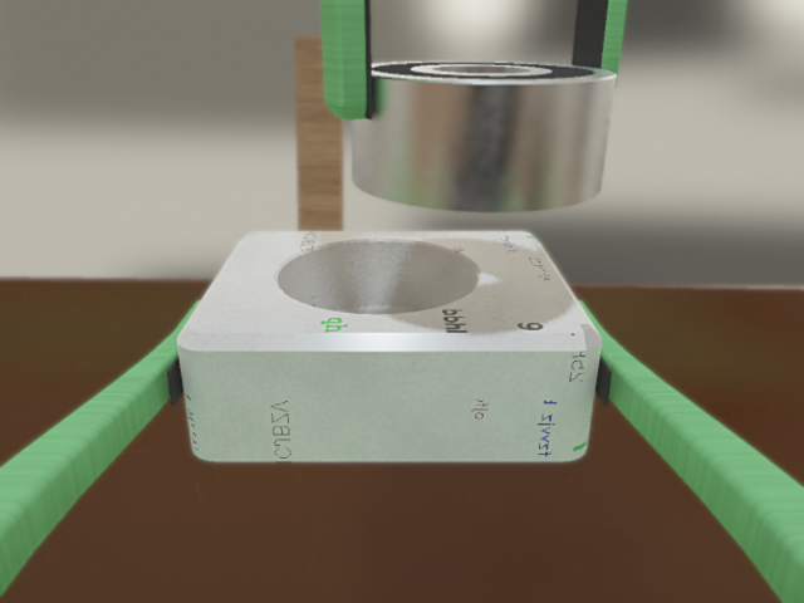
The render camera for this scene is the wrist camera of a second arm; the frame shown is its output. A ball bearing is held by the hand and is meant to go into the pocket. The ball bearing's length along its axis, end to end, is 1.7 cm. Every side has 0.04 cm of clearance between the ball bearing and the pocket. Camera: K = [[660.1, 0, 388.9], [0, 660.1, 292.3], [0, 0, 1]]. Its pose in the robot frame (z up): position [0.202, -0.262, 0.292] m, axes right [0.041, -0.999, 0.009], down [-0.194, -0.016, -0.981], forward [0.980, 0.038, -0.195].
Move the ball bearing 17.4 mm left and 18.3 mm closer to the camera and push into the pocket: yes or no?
No. That move goes the wrong way. Shift the ball bearing 17.4 mm left and 18.3 mm farther from the camera. Then slide it straight in.

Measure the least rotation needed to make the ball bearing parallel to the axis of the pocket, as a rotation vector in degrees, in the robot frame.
[0, 0, 0]

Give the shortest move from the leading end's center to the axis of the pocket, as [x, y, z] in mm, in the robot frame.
[18.0, 17.2, 3.8]

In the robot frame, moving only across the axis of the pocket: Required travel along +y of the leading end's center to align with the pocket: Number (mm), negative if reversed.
+17.2
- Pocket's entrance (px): x=378, y=270
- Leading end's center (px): x=474, y=178
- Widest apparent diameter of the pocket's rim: 201 px
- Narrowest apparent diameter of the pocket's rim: 74 px
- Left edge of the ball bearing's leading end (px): x=352, y=176
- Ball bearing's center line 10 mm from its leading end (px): x=477, y=117
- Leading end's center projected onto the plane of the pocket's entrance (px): x=467, y=309
